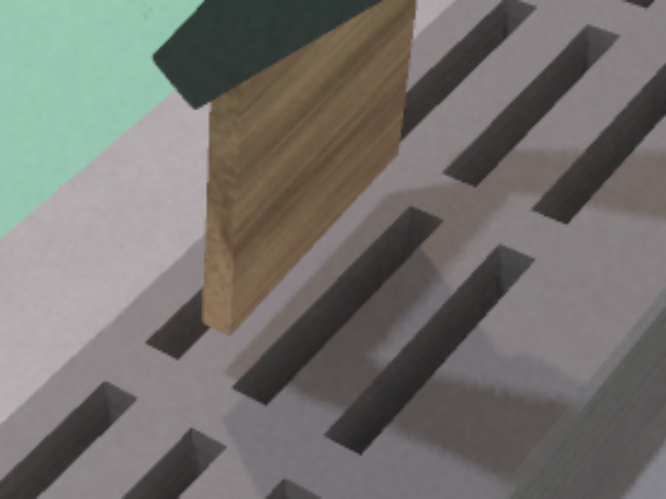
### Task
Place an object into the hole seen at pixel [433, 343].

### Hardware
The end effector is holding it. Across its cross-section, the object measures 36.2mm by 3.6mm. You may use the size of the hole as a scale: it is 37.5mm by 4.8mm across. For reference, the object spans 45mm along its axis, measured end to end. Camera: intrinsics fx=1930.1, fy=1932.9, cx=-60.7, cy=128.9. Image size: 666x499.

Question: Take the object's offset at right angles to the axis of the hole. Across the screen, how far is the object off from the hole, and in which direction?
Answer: 15 mm to the left
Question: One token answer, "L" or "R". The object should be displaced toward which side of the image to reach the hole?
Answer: R
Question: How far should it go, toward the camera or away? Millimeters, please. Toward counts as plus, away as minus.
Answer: +8 mm
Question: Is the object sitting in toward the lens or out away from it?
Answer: out
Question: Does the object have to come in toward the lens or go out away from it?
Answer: in
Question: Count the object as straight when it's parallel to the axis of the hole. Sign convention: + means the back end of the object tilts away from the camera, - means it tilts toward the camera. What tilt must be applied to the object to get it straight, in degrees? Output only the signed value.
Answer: +2
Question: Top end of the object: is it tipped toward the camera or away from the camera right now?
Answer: toward
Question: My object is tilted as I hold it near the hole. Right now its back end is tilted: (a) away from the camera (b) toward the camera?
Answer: b
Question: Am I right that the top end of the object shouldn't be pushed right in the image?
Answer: Yes
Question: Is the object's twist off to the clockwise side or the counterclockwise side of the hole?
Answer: counterclockwise
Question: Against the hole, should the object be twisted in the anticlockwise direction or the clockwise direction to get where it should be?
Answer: clockwise
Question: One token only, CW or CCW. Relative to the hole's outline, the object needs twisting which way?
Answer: CW
